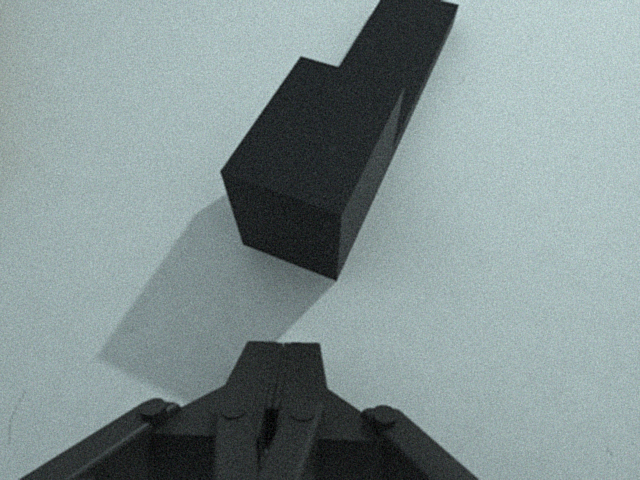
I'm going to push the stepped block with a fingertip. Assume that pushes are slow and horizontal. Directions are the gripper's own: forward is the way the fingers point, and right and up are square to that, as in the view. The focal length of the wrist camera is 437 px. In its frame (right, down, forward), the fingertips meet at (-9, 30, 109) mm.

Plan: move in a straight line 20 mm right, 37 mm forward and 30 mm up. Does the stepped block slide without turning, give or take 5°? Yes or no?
No

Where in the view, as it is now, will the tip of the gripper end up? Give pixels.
(360, 205)

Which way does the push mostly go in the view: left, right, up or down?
up

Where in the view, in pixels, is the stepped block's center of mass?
(345, 129)

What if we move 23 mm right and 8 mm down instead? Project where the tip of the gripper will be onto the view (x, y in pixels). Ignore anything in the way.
(375, 390)

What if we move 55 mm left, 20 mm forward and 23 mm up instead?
(91, 239)
